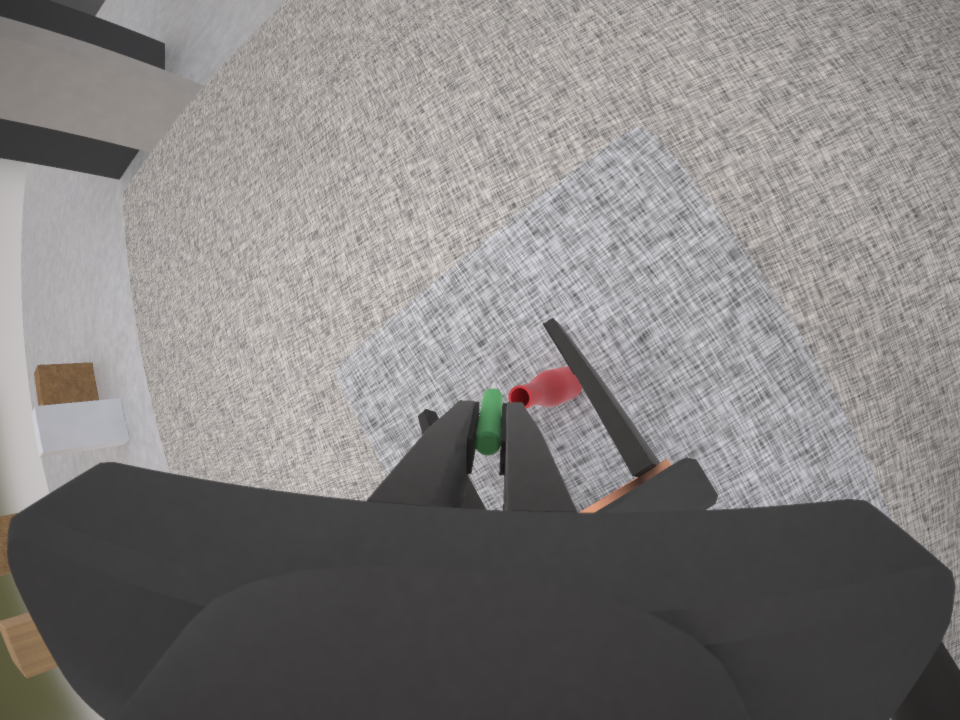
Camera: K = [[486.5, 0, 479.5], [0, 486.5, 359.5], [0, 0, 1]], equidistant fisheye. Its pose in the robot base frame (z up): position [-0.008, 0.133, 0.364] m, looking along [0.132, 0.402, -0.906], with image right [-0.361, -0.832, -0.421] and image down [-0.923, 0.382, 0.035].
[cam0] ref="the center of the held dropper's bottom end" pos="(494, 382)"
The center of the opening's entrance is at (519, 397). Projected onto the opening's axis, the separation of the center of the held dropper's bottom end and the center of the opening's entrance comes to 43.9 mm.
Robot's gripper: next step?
Swing the held dropper's rear end 16 deg toward the top of the picture and 18 deg to the far side, pivoting on its tip. Move the held dropper 11.0 mm toward the bottom of the picture and 6.0 mm to the far side. Then guide it straight in.
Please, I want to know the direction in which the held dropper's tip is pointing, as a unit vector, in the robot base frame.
[0.31, 0.26, -0.92]
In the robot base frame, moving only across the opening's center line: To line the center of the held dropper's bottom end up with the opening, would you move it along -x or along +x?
-x
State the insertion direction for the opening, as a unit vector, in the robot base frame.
[0.00, 0.00, -1.00]
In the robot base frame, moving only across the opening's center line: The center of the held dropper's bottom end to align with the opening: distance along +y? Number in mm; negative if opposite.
7.5
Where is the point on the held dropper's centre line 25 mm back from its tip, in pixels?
(492, 397)
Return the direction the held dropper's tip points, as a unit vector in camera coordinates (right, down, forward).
[0.06, -0.22, 0.97]
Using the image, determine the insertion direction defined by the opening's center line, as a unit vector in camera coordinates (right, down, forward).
[0.42, -0.04, 0.91]
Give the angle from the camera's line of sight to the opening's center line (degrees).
21
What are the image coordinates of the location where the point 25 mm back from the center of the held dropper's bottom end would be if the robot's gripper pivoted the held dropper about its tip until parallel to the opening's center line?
(471, 387)
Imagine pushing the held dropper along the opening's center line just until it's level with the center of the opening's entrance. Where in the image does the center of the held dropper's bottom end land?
(524, 376)
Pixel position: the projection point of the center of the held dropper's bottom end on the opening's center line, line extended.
(488, 407)
